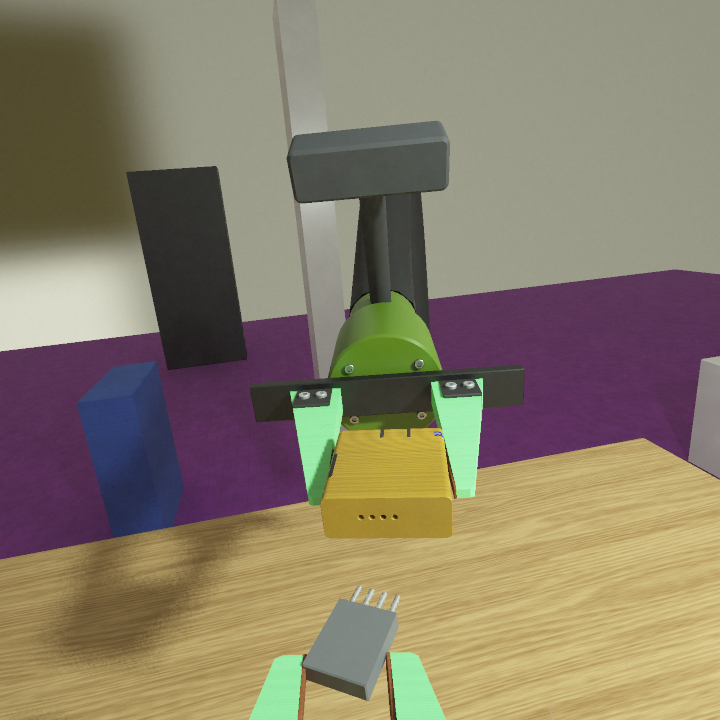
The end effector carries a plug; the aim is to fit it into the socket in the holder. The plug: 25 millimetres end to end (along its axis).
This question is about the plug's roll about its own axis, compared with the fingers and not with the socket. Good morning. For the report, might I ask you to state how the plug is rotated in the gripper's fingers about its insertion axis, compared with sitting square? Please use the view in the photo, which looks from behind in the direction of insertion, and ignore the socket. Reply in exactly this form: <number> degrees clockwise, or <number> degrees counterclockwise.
8 degrees counterclockwise

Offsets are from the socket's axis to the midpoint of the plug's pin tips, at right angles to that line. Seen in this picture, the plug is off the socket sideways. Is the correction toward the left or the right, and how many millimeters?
Toward the left, 2 mm

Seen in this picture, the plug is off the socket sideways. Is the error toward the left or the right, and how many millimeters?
Toward the right, 2 mm

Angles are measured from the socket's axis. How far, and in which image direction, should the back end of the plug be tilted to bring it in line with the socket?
18° to the right

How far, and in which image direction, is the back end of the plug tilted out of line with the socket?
18° to the left

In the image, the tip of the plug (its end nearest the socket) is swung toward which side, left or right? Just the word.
right
